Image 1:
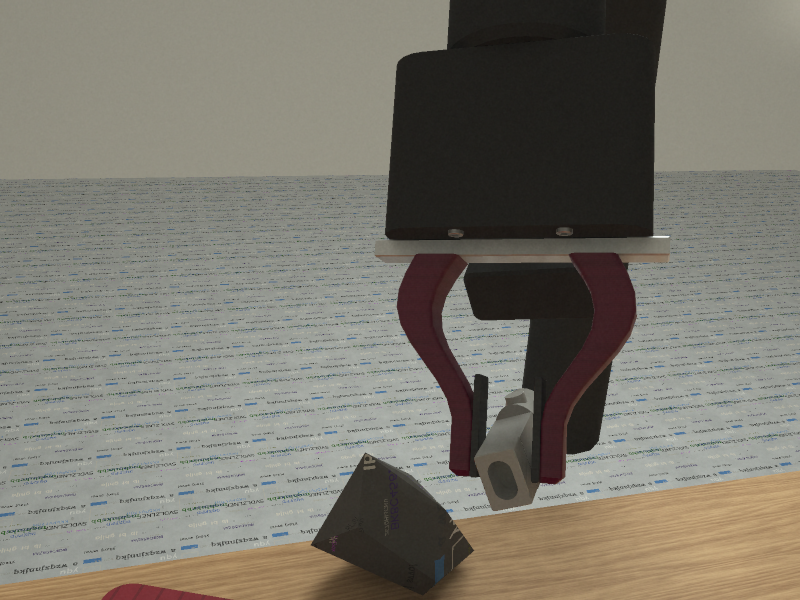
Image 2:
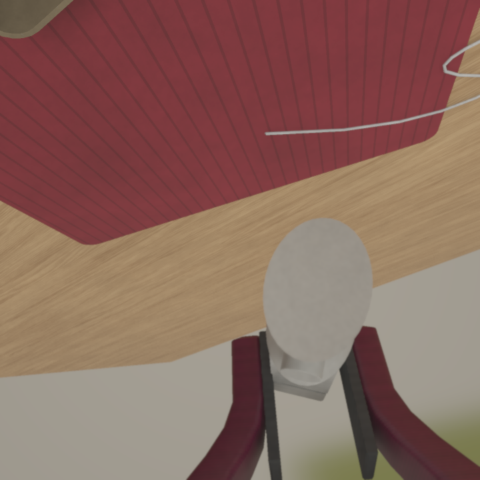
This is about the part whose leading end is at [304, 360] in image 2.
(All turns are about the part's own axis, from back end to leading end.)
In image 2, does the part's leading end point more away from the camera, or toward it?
Away

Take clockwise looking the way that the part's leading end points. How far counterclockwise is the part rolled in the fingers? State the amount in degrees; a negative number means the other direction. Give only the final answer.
-18

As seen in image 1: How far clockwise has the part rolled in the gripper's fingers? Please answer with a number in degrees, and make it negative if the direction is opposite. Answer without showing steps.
-18

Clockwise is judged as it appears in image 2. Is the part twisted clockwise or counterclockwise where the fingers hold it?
Clockwise
